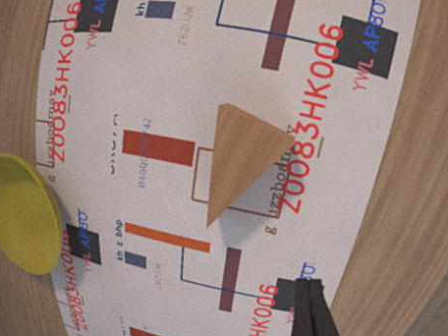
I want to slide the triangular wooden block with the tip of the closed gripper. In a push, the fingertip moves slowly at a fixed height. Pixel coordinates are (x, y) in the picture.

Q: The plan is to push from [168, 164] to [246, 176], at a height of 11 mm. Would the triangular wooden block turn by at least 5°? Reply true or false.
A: true
